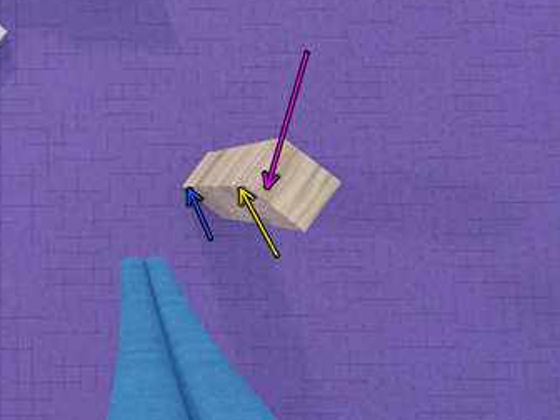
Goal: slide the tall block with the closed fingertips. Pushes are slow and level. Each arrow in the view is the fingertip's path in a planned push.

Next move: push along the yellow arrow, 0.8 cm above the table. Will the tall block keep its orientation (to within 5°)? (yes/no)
no
